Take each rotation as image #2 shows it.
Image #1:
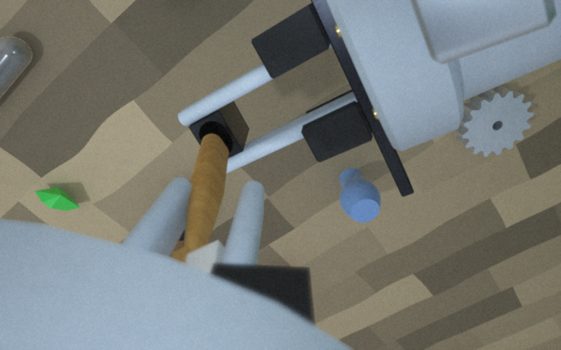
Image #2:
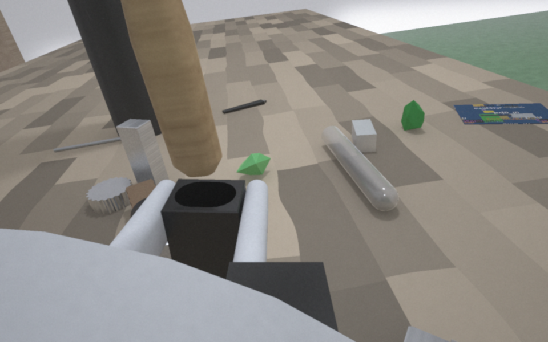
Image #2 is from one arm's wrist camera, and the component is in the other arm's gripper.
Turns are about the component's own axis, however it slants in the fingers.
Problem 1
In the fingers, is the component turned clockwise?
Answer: no
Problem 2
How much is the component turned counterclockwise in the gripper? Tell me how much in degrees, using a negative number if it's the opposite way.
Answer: 29
